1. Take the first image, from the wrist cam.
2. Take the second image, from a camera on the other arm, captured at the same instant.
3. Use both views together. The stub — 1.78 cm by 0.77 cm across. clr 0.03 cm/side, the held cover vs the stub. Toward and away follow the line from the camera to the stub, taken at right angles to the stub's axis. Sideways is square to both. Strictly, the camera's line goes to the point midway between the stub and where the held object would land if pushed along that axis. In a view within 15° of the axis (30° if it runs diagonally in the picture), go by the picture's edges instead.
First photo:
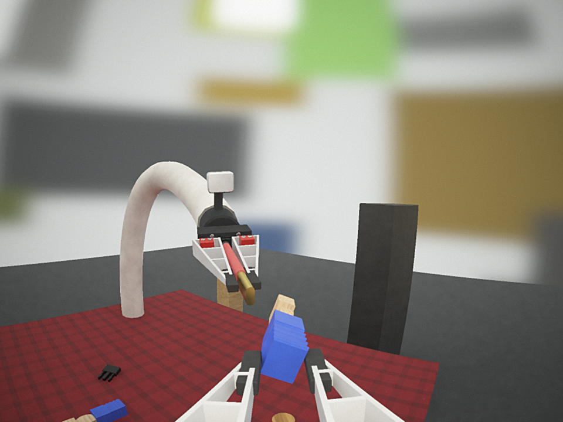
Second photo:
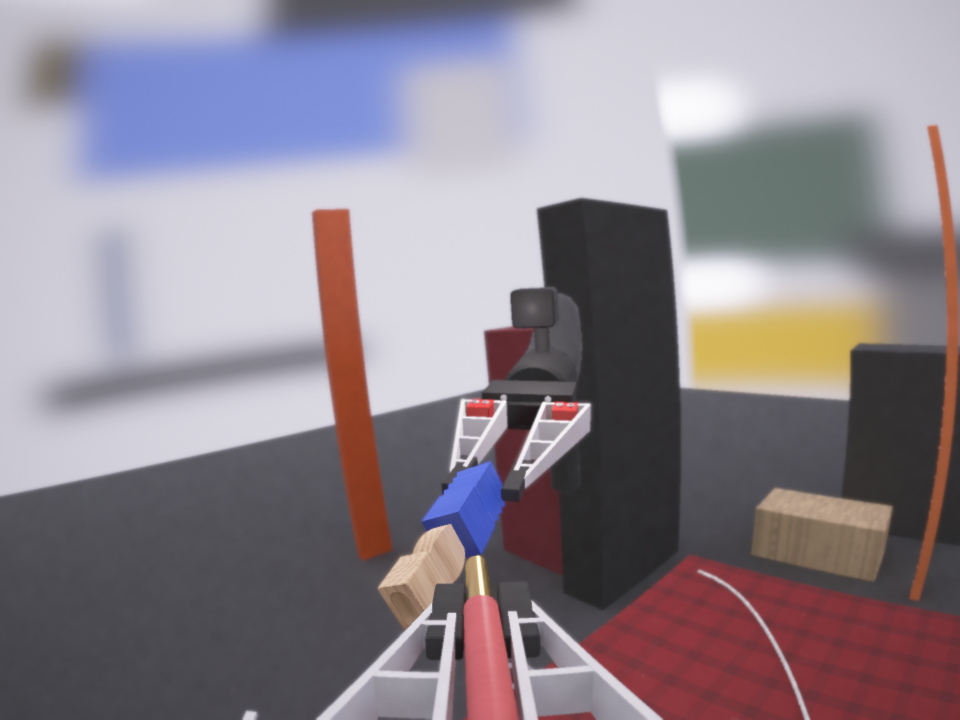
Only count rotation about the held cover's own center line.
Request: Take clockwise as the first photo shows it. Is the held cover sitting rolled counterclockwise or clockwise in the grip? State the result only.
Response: clockwise
